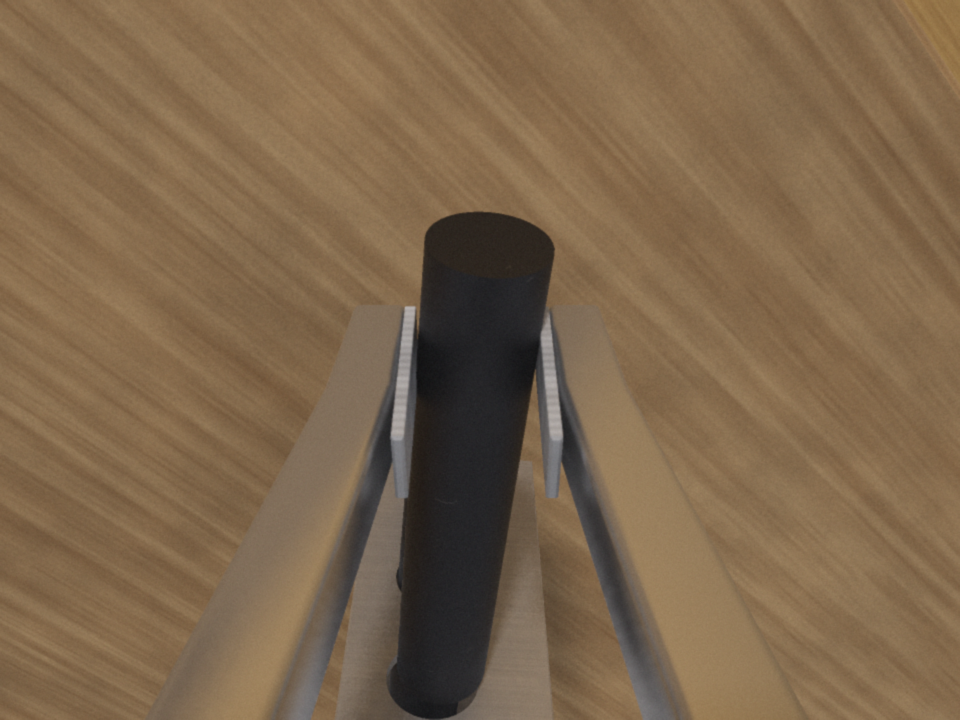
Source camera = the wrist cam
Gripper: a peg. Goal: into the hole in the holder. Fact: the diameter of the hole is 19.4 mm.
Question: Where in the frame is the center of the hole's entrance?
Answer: [432, 678]

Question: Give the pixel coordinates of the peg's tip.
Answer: [441, 664]

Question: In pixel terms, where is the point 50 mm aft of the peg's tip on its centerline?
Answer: [460, 497]

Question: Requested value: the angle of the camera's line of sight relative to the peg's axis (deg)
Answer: 34°

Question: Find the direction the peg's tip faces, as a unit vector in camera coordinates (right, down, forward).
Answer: [-0.09, 0.79, 0.61]

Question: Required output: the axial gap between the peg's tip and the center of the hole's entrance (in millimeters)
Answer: 2.5 mm

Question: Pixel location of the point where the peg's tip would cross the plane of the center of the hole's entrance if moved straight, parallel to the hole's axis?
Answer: [440, 672]

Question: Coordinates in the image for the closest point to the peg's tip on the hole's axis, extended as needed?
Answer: [433, 671]

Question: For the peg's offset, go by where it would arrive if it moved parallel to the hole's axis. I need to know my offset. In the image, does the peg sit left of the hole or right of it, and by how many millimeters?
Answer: Right of it, 1.3 mm

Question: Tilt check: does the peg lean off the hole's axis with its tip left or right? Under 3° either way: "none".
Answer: none

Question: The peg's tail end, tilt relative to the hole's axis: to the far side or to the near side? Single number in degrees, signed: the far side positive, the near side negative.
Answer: -4

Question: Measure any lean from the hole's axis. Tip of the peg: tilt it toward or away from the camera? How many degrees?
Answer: Toward, 4°

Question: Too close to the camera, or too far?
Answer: Too far.

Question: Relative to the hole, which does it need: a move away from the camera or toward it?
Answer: toward

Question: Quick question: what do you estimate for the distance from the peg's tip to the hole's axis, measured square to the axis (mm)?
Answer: 2.3 mm

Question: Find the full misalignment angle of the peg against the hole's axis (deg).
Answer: 4°
